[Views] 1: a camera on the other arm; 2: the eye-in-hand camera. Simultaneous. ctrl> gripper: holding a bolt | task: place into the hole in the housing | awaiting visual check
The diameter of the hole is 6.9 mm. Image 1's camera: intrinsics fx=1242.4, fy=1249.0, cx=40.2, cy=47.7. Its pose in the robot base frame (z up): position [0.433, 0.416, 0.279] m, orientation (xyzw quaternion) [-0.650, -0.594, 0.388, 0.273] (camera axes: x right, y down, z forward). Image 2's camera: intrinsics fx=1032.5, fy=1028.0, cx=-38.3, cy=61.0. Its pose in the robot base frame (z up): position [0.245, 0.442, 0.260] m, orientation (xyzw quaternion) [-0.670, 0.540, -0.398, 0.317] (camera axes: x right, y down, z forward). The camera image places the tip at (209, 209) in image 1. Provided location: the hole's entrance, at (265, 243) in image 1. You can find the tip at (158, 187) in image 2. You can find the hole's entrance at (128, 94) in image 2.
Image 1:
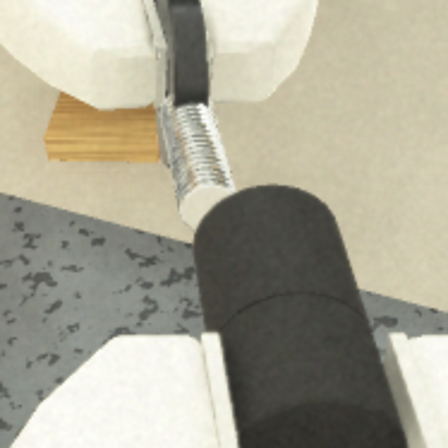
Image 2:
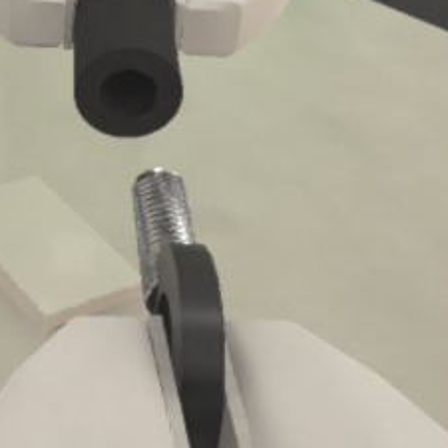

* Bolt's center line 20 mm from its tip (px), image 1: (183, 98)
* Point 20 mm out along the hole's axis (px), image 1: (235, 114)
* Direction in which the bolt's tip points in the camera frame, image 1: [0.03, 0.50, -0.86]
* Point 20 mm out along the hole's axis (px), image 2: (136, 201)
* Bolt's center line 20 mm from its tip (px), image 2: (177, 320)
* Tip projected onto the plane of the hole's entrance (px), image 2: (152, 130)
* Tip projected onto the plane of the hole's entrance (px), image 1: (223, 287)
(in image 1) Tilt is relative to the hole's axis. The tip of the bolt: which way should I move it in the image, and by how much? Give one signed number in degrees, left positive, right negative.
2°
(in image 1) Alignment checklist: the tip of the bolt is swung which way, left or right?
right
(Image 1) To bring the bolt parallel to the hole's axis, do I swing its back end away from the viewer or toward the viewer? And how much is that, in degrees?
0°
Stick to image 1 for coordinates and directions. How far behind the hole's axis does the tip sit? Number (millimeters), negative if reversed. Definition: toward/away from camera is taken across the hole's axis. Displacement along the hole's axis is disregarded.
4.1
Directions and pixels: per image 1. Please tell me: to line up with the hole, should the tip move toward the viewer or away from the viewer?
Toward
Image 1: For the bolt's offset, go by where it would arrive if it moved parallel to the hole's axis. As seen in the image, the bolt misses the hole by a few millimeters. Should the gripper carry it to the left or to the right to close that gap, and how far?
To the right, 4.4 mm
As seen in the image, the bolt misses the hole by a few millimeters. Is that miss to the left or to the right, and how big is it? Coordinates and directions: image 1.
To the left, 4.4 mm
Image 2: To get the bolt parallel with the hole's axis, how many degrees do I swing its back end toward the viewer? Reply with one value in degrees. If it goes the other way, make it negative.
1
